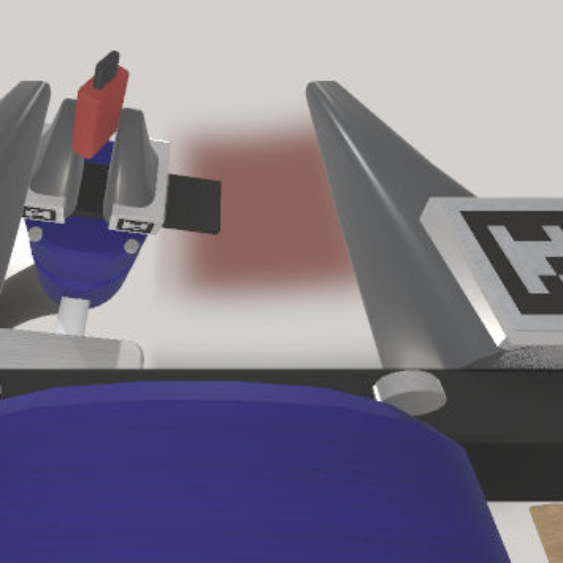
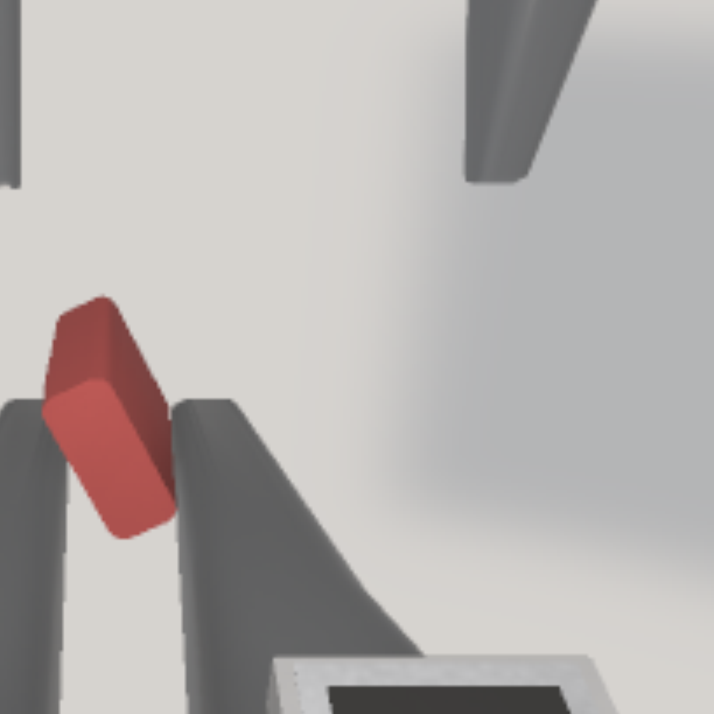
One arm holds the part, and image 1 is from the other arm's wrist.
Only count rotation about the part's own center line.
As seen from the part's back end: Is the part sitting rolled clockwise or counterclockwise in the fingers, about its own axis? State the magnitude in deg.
counterclockwise, 27°

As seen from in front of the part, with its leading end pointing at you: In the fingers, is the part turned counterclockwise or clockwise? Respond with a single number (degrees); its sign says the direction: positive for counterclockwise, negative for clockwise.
-27
